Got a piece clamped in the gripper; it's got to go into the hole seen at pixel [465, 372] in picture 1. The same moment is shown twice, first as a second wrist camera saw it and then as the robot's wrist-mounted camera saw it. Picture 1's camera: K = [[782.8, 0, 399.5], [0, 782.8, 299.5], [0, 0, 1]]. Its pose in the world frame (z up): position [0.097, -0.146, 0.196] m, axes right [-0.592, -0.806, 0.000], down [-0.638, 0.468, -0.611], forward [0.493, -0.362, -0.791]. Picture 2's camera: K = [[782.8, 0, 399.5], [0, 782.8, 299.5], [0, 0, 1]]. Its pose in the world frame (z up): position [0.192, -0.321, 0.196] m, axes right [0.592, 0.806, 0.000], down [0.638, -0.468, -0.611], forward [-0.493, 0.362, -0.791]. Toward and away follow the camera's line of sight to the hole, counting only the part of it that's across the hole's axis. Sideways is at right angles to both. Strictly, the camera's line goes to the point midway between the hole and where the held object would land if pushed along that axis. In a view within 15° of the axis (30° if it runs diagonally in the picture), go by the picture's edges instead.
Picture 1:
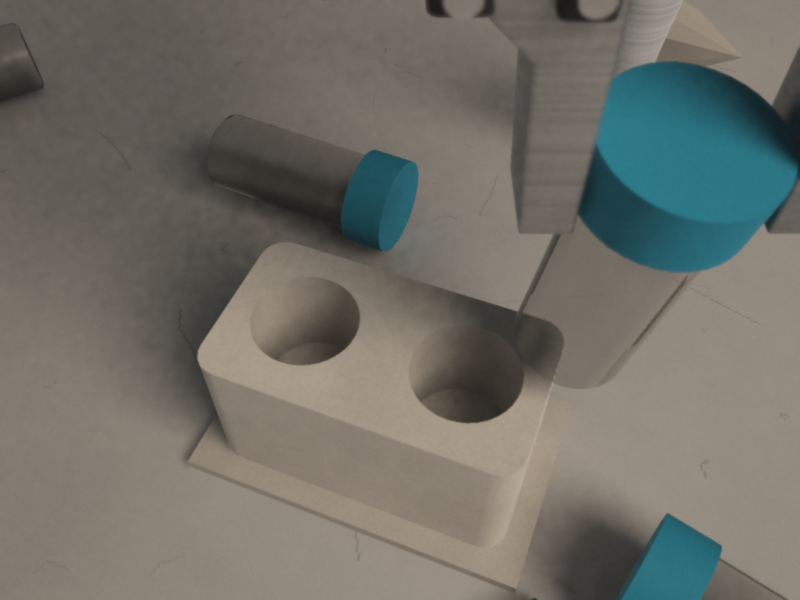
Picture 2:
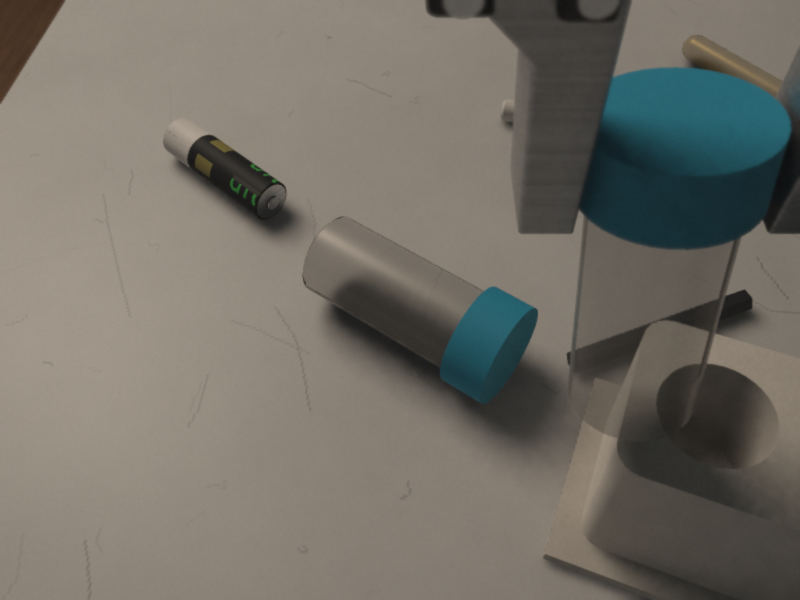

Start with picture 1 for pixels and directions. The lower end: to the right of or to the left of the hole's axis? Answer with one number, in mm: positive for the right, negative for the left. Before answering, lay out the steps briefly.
Lower end at (570, 337), hole at (465, 372)
Gap along the axis ≈ 11.3 mm
Pushed straight in, it lands at (561, 365)
Its miss has a component of 92.5 px to the right
Scale that way ≈ 4.45 px/mm
Offset = 92.5 / 4.45 = 20.8 mm
Answer: 20.8
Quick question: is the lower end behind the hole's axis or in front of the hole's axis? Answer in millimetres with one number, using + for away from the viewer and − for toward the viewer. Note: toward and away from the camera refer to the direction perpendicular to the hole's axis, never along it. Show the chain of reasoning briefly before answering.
Picture 1: lower end at (570, 337), hole at (465, 372)
Picture 2: lower end at (630, 394), hole at (717, 413)
Let g be the gap along the axis, d the offset away from picture 1's camera, and s the offset to the right in picture 1
s ≈ 20.8 mm
In picture 1 it looks 10.5 mm out along the axis: 0.54 g + 0.84 d - 0.09 s = 10.5
In picture 2 it looks -5.7 mm out along the axis: 0.59 g - 0.74 d - 0.33 s = -5.7
Solving: g = 11.3 mm, d = 7.5 mm
Answer: 7.5
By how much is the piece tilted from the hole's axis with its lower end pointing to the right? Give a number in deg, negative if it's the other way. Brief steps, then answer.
Lower end at (570, 337)
50 mm back along its center line: (656, 198)
If it were straight, that would be at (622, 164)
The difference has a component of 38.7 px to the right
At about 6.29 px/mm, that's 38.7 / 6.29 = 6.2 mm
Its tail end leans asin(6.2 / 50) = 7° that way, so its lower end points to the left
Answer: -7
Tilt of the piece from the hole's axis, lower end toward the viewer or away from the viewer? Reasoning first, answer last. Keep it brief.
Lower end at (570, 337)
50 mm back along its center line: (656, 198)
If it were straight, that would be at (622, 164)
The difference has a component of 24.2 px toward the viewer
At about 4.15 px/mm, that's 24.2 / 4.15 = 5.8 mm
Its tail end leans asin(5.8 / 50) = 7° that way, so its lower end points away from the viewer
Answer: away
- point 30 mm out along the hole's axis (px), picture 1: (476, 290)
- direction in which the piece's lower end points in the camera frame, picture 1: [-0.09, 0.49, 0.87]
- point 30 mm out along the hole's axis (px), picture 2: (768, 334)
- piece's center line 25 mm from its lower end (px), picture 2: (645, 307)
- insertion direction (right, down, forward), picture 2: [0.00, 0.61, 0.79]
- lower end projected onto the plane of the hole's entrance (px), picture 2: (617, 420)
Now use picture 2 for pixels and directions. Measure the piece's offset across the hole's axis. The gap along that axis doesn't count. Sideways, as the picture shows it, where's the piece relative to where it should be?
Too far left
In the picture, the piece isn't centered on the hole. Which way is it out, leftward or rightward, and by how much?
Leftward, 17.1 mm
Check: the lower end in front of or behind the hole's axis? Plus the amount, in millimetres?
14.0 mm in front
